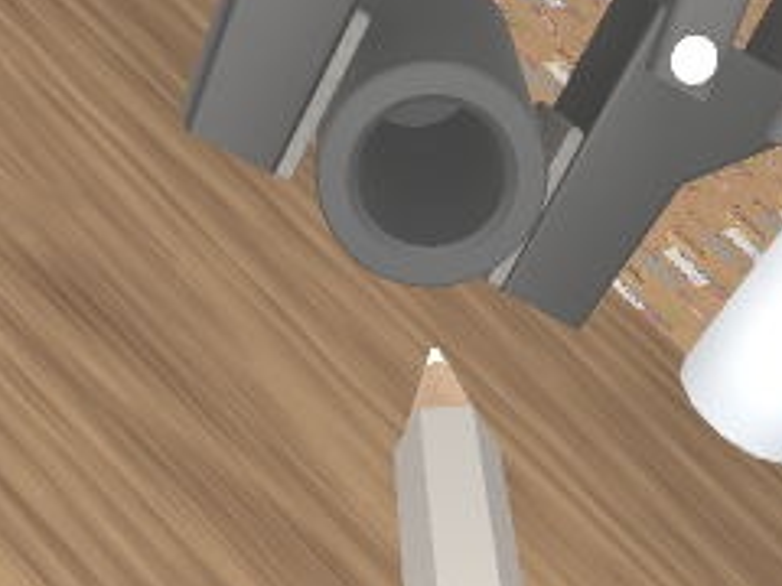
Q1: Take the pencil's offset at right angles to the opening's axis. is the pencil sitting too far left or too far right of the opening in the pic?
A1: too far left
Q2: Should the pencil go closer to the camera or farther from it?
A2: Closer
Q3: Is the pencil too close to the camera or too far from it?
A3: Too far
